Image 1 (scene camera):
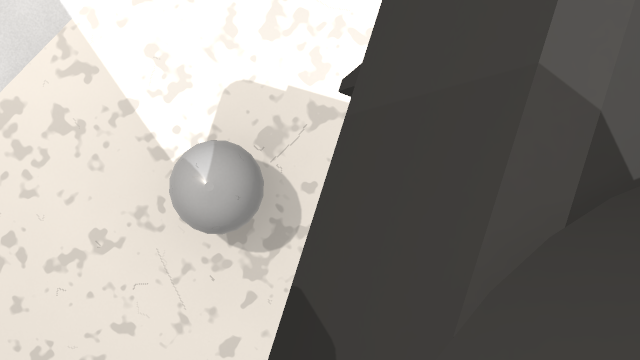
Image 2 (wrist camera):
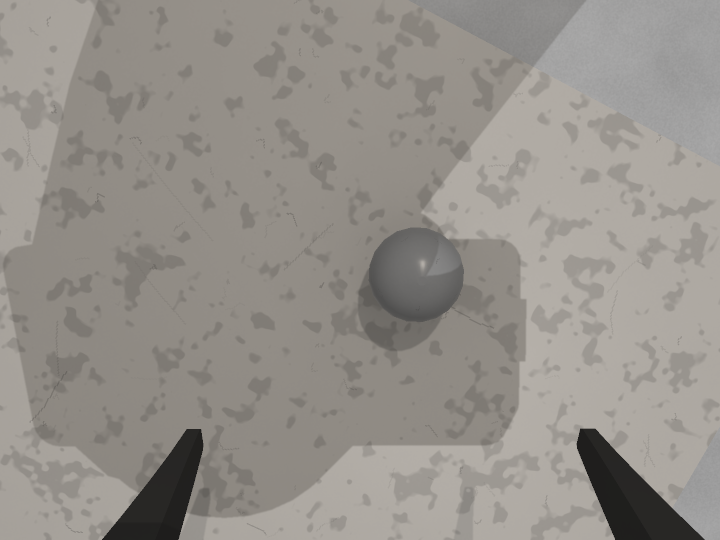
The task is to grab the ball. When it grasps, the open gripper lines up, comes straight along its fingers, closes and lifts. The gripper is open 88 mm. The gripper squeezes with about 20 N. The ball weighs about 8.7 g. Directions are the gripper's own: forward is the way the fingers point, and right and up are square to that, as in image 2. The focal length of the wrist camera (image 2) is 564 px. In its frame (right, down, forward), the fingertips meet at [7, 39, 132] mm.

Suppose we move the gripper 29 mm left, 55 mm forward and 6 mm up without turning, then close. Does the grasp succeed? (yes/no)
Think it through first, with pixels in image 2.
Open fingertips: [147, 297] and [427, 298]
Their height above the table: 18 mm
Way in: a finger hits the ball at [431, 306].
Answer: no

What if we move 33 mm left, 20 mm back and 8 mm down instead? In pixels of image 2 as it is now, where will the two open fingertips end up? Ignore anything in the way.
[22, 535] and [447, 533]

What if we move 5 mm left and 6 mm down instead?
[183, 456] and [552, 455]
